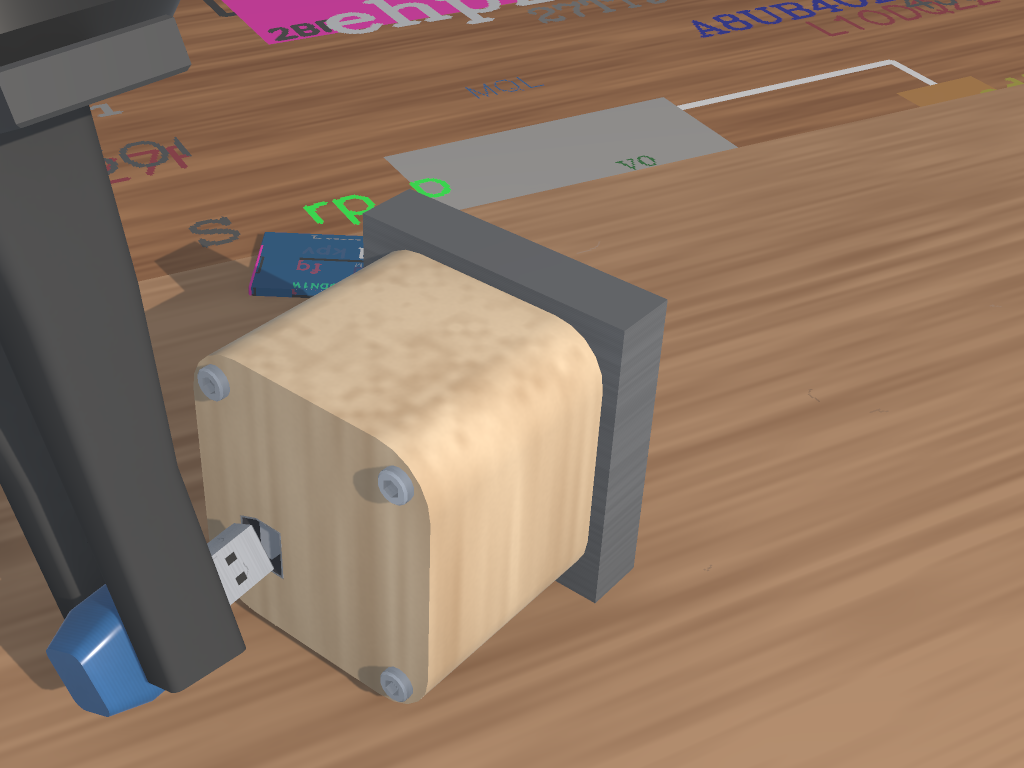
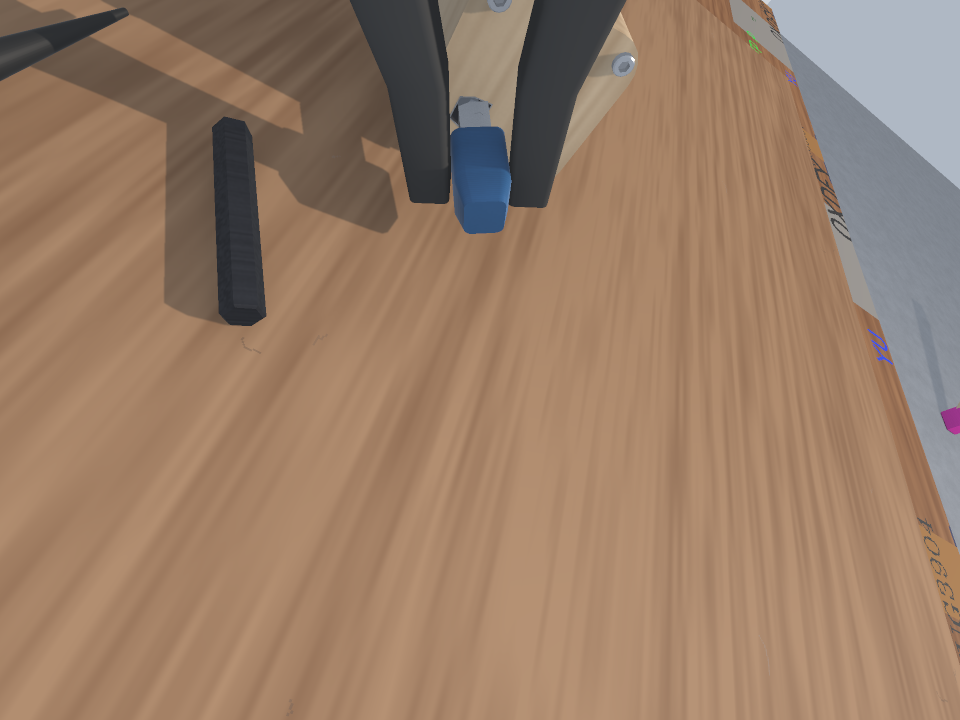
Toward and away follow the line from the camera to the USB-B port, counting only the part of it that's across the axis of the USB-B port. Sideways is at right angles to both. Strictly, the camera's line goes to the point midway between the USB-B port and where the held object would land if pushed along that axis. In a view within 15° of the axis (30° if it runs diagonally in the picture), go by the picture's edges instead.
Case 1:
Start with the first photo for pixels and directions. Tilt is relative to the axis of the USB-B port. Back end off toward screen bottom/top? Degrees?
Toward screen bottom, 4°
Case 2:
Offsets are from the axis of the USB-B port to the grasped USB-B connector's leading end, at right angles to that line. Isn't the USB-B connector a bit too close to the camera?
Yes
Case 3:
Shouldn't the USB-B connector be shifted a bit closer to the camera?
No
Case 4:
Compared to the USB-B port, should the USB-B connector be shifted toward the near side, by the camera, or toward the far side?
Toward the far side, 1.0 mm.
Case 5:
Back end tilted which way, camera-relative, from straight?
Away from the camera.
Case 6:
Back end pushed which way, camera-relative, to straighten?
Toward the camera.
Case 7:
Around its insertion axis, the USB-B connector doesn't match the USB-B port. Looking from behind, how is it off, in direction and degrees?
Counter-clockwise by 27°
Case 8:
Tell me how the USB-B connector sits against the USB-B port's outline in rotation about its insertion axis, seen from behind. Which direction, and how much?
Counterclockwise, 27 degrees
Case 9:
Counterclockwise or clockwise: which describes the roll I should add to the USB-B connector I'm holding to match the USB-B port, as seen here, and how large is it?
Clockwise, 27°.
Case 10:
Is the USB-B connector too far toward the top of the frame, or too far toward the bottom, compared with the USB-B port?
Too far toward the top
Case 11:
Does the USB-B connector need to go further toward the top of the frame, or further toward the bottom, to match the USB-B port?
Further toward the bottom
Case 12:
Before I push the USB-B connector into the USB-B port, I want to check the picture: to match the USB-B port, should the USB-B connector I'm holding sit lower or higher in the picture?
lower
